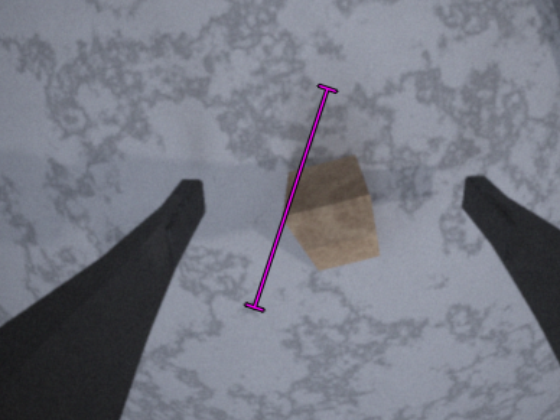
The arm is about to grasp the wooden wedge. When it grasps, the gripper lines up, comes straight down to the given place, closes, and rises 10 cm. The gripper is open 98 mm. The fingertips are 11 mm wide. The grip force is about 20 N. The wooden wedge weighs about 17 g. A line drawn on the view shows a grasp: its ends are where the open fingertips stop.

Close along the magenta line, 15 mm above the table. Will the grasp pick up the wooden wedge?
No
